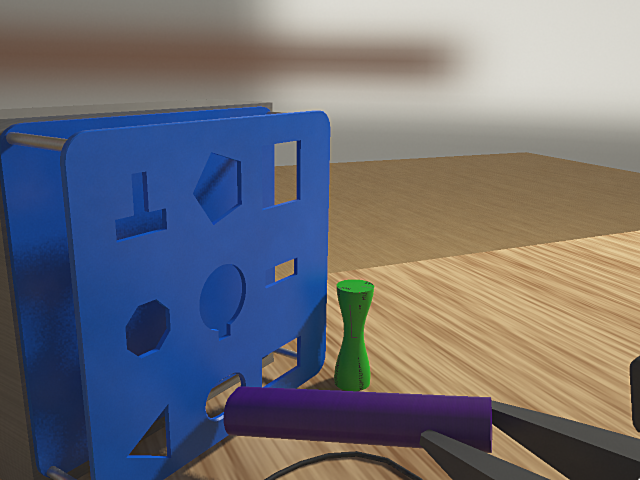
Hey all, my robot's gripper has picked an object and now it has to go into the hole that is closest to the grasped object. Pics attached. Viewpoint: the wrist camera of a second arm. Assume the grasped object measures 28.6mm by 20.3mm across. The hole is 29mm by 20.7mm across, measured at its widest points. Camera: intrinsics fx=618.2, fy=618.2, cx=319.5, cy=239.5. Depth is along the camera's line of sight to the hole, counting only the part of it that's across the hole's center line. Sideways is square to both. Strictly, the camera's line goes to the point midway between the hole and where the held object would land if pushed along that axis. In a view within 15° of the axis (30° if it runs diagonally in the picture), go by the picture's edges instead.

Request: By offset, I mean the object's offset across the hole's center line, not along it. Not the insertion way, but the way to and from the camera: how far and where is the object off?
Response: 3.1 mm too close to the camera
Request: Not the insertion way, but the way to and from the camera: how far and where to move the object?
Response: 3.1 mm farther from the camera
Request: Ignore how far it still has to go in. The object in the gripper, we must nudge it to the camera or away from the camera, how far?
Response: Away from the camera, 3.1 mm.
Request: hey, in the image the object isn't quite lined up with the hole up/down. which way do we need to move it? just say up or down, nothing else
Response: up
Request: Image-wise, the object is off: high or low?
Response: Low
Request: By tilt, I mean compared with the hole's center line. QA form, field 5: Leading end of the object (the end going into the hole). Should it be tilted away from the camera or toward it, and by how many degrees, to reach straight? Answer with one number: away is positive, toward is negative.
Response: 10°
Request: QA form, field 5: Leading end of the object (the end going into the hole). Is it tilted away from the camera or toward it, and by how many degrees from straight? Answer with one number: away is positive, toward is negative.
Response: -10°
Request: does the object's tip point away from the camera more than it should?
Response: no
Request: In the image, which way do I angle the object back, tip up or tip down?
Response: Tip up
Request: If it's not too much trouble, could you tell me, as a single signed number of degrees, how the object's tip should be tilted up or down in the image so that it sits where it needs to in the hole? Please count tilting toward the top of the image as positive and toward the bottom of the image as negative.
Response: +17°
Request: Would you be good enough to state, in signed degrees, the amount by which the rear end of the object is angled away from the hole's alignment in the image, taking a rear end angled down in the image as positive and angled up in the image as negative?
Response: -17°
